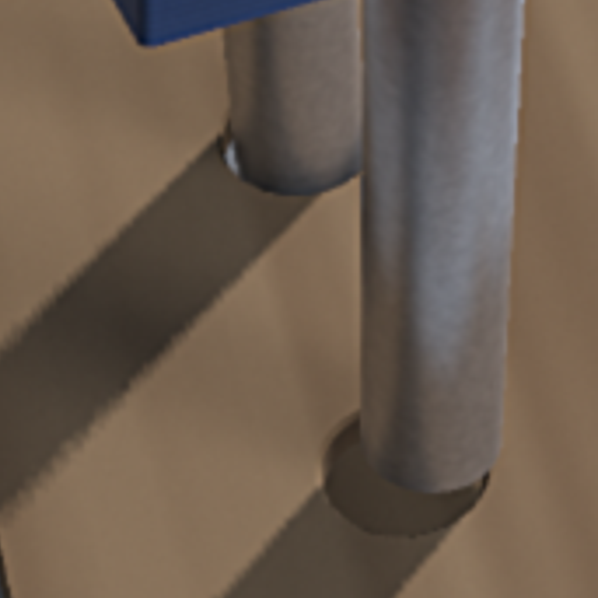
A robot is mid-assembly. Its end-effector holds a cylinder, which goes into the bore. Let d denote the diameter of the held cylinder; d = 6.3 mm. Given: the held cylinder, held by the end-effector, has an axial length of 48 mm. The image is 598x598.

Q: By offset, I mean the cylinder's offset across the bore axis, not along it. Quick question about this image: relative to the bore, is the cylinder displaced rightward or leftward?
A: It's displaced rightward.
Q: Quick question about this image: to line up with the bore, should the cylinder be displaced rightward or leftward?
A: It should be displaced leftward.
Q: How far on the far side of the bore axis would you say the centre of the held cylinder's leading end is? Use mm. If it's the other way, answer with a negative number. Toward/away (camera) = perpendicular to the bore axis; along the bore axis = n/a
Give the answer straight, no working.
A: 0.6
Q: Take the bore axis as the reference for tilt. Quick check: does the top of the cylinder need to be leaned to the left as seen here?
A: Yes.
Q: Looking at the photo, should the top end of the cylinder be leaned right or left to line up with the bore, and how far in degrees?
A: Left, 2°
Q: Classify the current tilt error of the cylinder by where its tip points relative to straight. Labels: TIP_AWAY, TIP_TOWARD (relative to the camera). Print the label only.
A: TIP_TOWARD
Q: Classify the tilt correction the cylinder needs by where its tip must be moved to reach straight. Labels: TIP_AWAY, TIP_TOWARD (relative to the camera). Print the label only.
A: TIP_AWAY
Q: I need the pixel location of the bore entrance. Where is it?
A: (402, 467)
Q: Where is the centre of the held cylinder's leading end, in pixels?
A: (430, 451)
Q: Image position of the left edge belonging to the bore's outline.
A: (320, 470)
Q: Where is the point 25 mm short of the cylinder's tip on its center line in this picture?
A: (441, 31)
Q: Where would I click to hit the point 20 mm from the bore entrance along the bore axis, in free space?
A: (387, 157)
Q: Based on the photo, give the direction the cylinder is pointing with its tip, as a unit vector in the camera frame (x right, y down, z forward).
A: [-0.03, 0.60, 0.80]
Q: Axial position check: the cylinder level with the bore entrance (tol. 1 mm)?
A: yes
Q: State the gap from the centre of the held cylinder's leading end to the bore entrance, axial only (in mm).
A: 0.3 mm
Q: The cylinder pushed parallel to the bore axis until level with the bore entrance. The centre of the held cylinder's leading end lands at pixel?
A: (430, 455)
